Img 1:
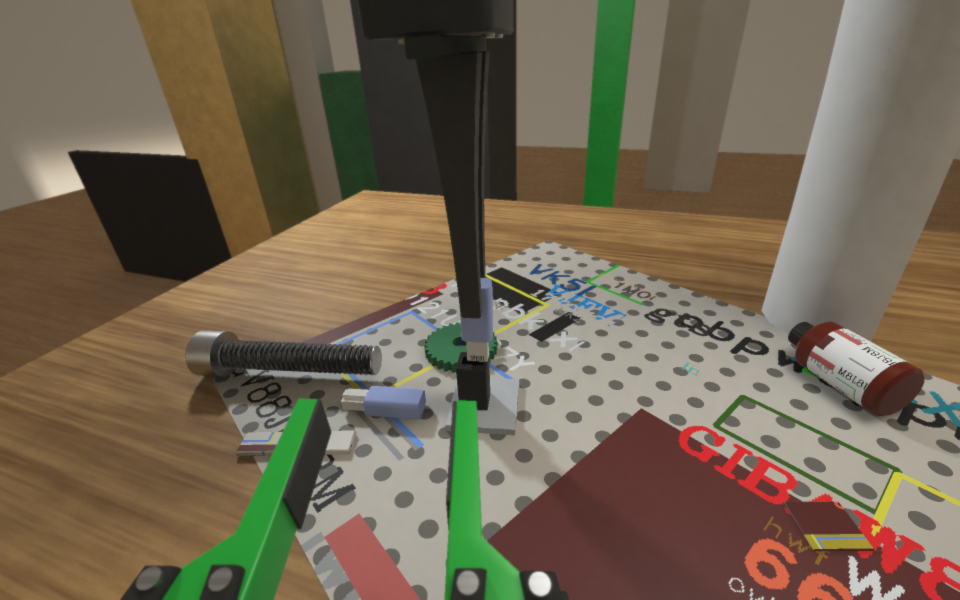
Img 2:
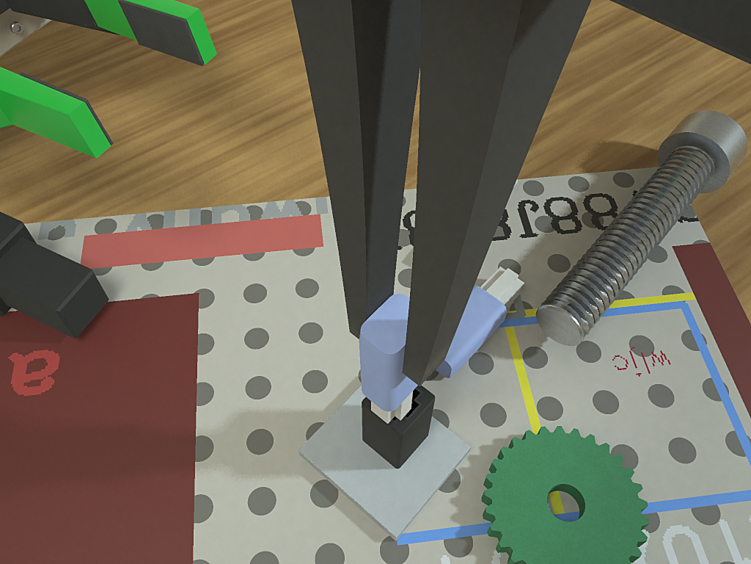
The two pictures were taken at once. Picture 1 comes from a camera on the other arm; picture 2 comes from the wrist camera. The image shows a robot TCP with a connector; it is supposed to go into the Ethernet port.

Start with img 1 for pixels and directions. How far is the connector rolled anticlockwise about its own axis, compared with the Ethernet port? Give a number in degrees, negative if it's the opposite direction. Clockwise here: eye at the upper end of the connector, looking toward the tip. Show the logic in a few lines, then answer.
Across its tip, its midline runs from [468, 357] to [488, 358]
Matched to the Ethernet port, that would run from [468, 357] to [488, 358]
So it's rolled about 0°
Answer: 0
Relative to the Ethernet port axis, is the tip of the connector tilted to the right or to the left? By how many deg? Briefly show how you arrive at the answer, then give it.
Tip at [478, 357]
20 mm back along its center line: [477, 328]
If it were straight, that would be at [476, 328]
The difference has a component of 0.6 px to the right
At about 1.81 px/mm, that's 0.6 / 1.81 = 0.3 mm
Its upper end leans asin(0.3 / 20) = 1° that way, so its tip points to the left
Answer: left, 1 deg
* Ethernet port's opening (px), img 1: [472, 360]
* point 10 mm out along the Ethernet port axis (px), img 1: [471, 346]
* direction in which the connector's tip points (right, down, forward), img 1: [0.03, 0.86, 0.50]
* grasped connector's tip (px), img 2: [391, 403]
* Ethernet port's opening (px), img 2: [398, 399]
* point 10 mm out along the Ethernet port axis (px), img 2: [399, 385]
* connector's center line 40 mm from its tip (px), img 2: [394, 340]
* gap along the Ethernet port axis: 2.3 mm
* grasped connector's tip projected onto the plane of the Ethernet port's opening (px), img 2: [391, 406]
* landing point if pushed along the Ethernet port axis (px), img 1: [478, 361]
